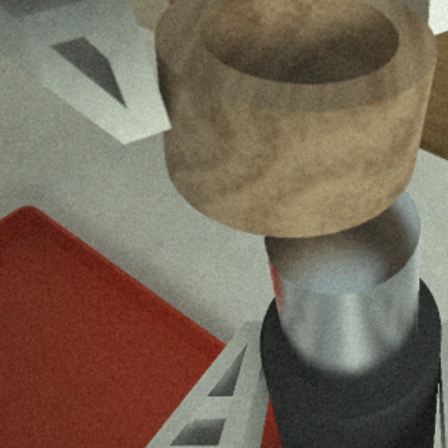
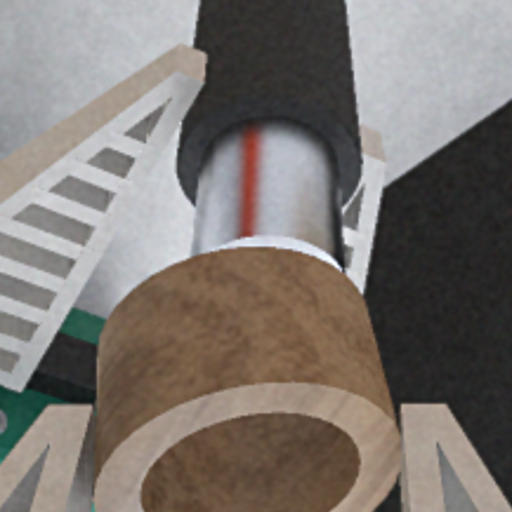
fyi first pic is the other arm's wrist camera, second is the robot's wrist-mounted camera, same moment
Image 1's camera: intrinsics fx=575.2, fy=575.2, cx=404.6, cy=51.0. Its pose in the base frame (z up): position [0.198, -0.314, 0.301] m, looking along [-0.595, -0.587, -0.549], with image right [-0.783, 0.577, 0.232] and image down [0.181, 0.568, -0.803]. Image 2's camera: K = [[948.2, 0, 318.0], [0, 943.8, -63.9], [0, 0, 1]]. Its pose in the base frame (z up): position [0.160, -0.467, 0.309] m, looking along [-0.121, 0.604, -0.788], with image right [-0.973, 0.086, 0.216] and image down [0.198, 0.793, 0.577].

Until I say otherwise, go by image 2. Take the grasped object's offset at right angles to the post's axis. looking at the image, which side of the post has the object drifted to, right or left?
left
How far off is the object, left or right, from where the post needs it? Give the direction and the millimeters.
3.7 mm left
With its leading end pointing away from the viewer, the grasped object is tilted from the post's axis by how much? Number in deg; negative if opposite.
-1
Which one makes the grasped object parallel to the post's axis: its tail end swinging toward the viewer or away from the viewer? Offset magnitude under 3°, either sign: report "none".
none
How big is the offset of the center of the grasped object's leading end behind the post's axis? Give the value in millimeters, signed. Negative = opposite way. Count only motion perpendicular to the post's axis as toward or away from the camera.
-5.9
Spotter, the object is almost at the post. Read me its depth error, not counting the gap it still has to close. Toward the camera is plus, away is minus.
+5.9 mm
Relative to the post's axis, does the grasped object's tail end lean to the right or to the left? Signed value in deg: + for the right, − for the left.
+8
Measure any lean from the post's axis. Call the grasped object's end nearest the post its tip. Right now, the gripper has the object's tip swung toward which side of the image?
Left
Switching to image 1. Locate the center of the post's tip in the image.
(343, 225)
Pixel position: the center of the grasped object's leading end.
(296, 143)
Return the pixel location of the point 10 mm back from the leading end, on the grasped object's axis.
(299, 81)
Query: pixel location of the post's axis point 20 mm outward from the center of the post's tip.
(334, 114)
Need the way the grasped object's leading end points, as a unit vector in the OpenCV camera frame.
[-0.14, 0.86, 0.50]
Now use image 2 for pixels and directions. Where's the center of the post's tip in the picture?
(267, 294)
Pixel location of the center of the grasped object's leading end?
(235, 340)
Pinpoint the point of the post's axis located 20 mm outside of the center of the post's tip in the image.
(264, 432)
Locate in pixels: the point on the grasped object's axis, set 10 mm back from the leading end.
(244, 416)
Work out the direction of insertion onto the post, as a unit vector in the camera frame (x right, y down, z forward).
[-0.03, -0.48, 0.88]
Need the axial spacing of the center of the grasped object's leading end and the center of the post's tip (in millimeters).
12.0
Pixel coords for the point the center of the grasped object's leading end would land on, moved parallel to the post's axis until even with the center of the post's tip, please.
(239, 262)
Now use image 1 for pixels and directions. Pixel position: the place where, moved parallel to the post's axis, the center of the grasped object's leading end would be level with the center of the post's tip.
(304, 205)
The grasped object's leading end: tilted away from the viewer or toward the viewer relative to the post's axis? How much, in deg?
1° toward
